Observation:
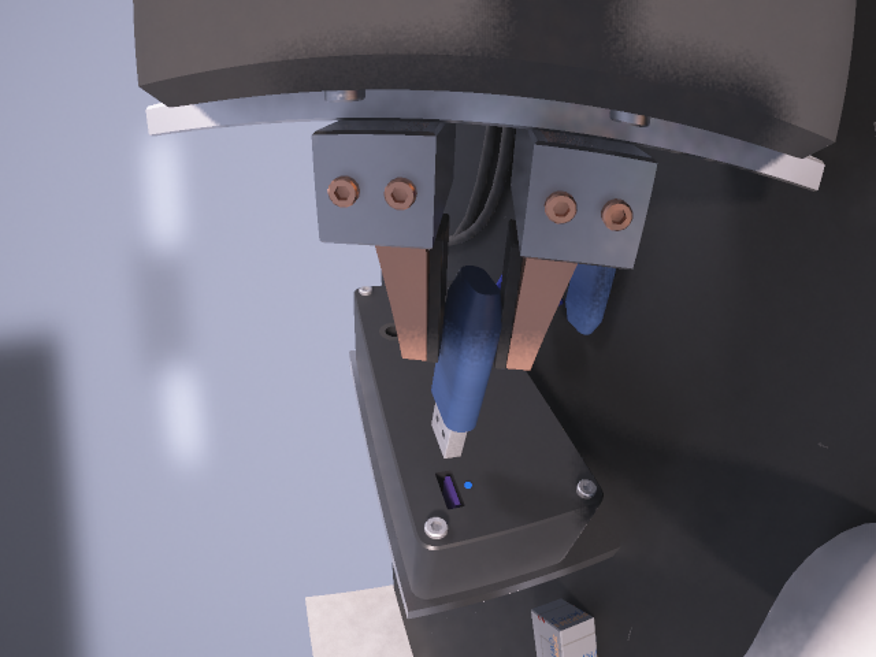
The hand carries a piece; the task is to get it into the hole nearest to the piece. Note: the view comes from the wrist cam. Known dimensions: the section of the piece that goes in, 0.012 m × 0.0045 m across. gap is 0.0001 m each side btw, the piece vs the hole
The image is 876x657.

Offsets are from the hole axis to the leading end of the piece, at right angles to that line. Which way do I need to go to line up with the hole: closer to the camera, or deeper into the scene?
Closer to the camera.

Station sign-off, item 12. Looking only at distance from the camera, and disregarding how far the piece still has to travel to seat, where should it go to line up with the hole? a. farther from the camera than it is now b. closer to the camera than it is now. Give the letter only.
b

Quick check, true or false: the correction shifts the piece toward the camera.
True

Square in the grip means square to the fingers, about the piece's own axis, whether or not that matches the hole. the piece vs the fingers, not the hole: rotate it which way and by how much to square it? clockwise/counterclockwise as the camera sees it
clockwise, 23°

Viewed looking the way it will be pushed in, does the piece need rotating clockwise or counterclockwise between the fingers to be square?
clockwise

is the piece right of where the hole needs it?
no

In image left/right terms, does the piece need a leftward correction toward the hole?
No

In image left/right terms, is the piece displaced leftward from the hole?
Yes

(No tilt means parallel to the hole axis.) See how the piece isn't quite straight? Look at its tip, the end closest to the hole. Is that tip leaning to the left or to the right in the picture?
Left
